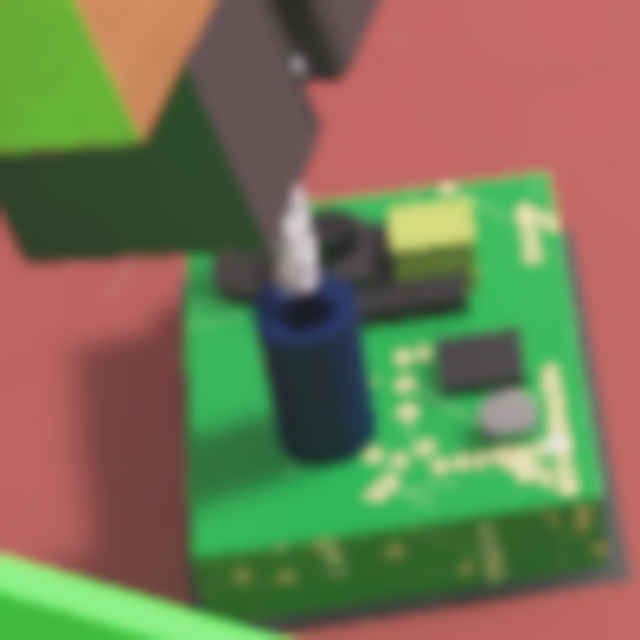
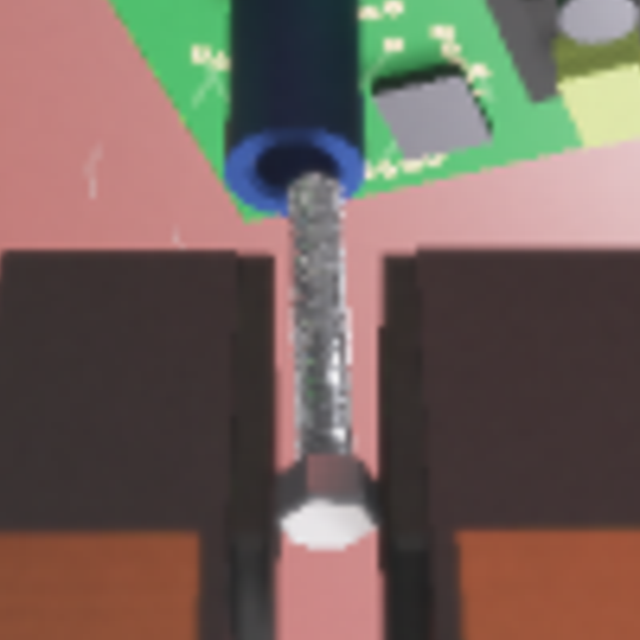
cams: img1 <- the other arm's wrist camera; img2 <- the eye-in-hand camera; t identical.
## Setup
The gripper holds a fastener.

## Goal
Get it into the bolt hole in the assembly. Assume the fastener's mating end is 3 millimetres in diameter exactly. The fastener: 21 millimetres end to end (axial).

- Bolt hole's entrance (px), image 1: [304, 307]
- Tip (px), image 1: [297, 280]
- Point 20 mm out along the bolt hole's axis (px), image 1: [264, 104]
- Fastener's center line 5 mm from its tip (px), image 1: [289, 230]
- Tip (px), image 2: [314, 189]
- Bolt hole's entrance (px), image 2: [294, 173]
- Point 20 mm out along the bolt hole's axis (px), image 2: [293, 488]
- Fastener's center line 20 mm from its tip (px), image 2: [327, 513]
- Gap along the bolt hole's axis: 2 mm
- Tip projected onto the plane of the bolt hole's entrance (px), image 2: [314, 165]
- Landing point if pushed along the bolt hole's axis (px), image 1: [300, 296]

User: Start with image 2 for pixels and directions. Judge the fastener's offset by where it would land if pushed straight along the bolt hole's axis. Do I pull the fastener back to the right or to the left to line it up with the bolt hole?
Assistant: left

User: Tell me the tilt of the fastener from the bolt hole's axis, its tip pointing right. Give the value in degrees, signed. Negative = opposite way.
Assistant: -2
